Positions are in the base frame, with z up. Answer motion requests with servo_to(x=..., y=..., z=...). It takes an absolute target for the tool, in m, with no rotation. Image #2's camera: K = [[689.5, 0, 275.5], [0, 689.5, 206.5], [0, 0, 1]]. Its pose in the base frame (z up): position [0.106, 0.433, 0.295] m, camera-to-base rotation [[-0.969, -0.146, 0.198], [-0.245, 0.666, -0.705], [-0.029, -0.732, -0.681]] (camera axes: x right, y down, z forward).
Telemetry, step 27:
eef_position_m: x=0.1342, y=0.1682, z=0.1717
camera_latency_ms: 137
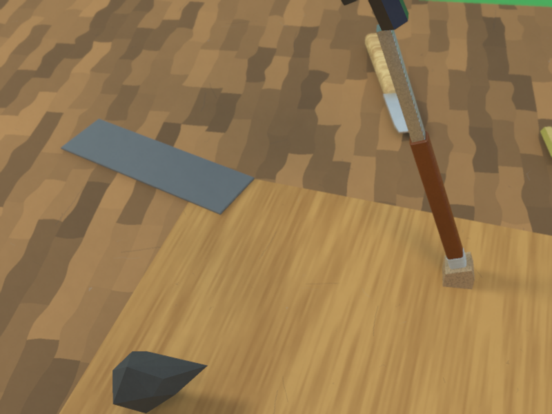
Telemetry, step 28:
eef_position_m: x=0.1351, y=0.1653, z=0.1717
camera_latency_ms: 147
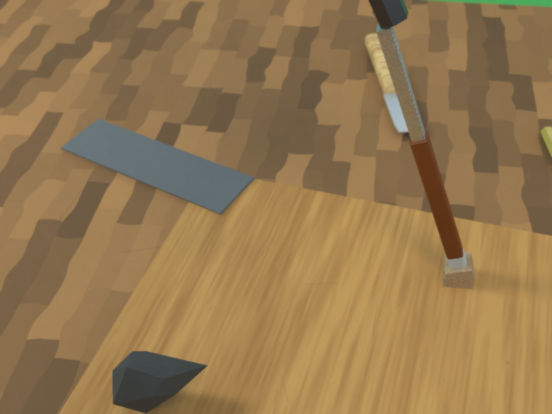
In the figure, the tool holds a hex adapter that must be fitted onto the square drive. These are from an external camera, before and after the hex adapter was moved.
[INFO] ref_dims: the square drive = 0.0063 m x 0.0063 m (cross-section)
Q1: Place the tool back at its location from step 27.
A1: servo_to(x=0.1342, y=0.1682, z=0.1717)
